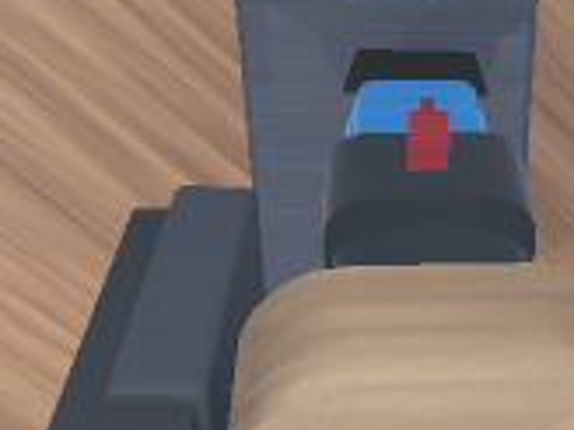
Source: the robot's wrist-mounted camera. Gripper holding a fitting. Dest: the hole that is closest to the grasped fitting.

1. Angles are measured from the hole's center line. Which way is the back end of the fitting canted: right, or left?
It's canted right.

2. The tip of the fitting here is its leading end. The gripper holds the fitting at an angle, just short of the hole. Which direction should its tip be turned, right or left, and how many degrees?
Right, 4 degrees

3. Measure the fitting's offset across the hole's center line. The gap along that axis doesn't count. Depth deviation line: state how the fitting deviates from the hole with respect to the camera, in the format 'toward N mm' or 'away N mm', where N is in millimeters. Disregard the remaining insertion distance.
away 2.2 mm

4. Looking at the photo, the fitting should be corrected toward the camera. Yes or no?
Yes

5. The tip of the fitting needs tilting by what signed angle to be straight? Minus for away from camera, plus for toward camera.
+3°

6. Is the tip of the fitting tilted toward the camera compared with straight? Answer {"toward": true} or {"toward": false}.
{"toward": false}

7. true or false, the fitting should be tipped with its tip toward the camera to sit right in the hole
true
